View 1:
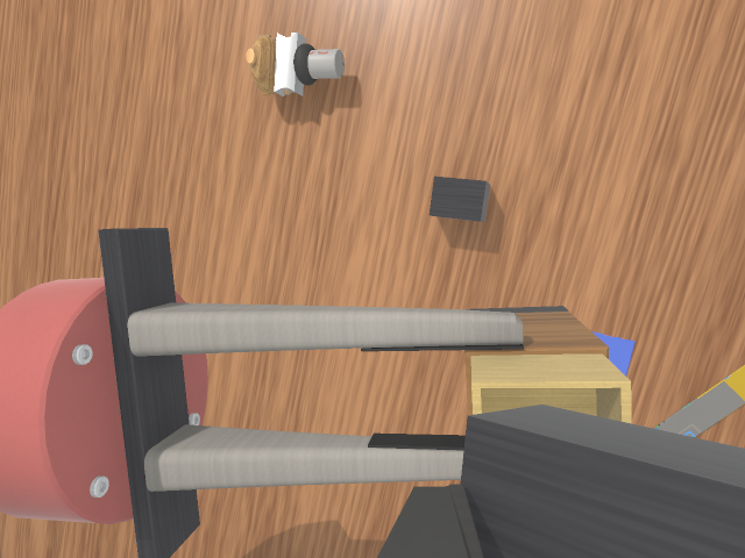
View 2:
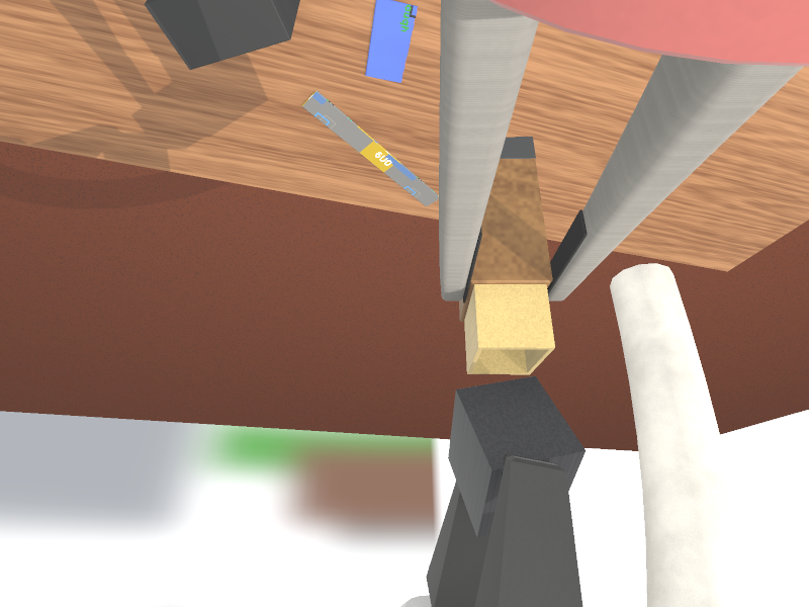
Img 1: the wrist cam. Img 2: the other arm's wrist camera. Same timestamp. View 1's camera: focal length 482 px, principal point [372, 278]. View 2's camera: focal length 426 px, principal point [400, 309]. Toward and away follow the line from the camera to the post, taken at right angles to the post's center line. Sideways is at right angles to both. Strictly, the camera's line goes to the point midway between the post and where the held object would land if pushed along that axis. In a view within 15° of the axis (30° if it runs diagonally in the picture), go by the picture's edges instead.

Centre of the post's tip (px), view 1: [550, 434]
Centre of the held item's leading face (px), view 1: [637, 505]
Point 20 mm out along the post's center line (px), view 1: [571, 488]
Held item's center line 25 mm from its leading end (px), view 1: [586, 549]
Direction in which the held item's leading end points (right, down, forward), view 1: [0.66, 0.13, 0.74]
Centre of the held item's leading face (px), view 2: [489, 418]
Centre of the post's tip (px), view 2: [506, 362]
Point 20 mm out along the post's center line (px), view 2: [512, 427]
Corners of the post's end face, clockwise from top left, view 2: [478, 347], [555, 347], [529, 374], [467, 374]
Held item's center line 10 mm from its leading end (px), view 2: [501, 444]
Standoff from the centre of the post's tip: 16 mm
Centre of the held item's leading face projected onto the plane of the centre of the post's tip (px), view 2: [485, 371]
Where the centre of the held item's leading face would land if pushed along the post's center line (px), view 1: [610, 460]
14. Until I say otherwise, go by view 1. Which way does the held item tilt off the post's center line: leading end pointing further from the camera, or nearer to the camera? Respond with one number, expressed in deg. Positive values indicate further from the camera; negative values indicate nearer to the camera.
27
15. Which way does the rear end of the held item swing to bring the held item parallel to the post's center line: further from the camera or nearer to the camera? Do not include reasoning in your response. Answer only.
Further
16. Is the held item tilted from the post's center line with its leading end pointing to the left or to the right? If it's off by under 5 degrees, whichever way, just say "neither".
Right
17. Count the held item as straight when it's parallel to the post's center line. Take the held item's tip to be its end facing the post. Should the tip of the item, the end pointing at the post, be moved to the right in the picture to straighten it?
No
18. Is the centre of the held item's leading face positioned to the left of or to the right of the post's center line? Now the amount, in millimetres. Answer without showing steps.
Right, 8 mm
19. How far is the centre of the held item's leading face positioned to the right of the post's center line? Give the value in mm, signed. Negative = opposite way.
8
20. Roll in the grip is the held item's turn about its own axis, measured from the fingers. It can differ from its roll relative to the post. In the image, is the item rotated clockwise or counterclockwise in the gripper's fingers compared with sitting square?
clockwise
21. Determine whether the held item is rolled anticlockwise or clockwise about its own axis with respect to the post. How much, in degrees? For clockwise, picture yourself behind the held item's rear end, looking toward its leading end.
Clockwise, 5 degrees
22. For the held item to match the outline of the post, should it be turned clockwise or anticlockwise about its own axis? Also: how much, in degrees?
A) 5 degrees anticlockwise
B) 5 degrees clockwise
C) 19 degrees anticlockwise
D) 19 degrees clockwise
A
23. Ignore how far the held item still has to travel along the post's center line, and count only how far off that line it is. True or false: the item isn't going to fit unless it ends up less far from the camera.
True
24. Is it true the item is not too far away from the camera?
No
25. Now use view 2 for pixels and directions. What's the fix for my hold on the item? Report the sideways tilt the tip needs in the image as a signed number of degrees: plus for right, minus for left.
20°
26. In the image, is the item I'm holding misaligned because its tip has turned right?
No
